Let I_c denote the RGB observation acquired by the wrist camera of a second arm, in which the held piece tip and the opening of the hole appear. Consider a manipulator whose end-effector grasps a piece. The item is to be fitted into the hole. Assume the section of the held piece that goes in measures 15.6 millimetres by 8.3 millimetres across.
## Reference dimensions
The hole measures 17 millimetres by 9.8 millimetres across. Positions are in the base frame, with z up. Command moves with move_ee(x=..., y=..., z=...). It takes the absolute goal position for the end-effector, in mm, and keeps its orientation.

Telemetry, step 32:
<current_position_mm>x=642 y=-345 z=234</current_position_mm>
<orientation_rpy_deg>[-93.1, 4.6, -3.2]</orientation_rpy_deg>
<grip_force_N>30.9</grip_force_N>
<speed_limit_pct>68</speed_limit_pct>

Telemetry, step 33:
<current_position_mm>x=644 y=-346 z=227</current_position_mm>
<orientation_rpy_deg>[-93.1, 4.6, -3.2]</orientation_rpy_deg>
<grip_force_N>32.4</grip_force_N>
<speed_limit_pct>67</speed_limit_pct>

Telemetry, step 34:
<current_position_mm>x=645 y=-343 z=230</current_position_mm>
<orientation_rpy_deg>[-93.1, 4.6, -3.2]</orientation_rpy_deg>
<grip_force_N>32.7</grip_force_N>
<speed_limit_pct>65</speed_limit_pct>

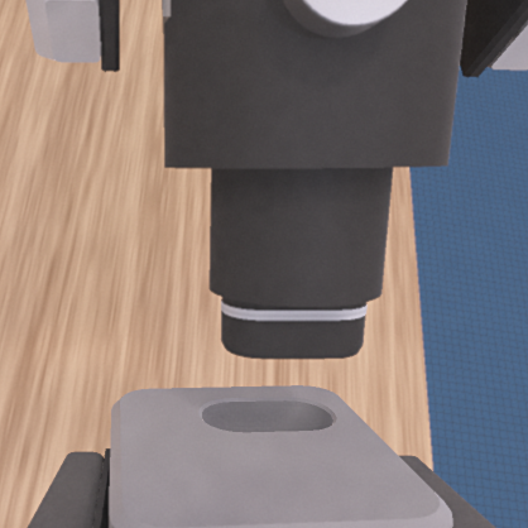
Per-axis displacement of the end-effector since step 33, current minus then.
x=1 y=3 z=3

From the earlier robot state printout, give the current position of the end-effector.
x=645 y=-343 z=230
